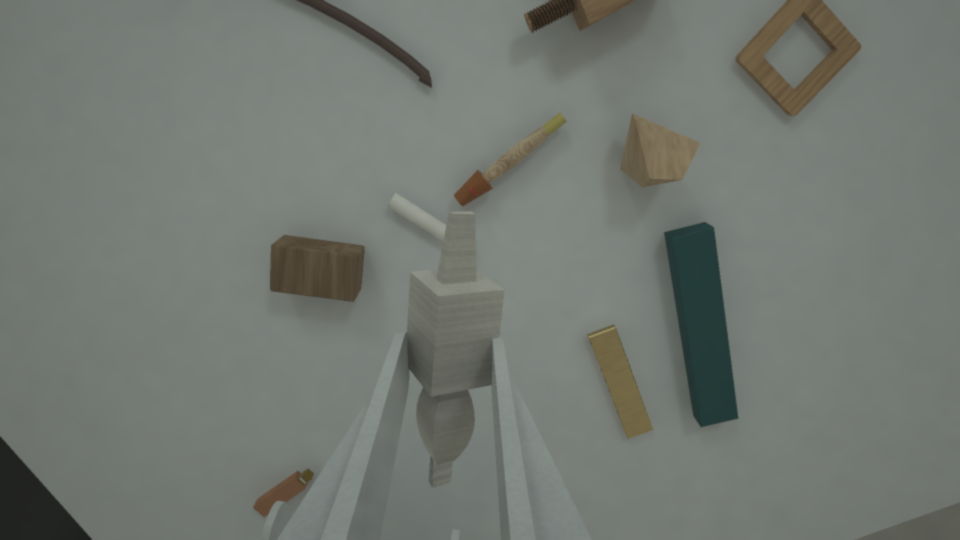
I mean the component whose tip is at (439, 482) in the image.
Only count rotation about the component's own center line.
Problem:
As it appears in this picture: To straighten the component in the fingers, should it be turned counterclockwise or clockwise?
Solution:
clockwise
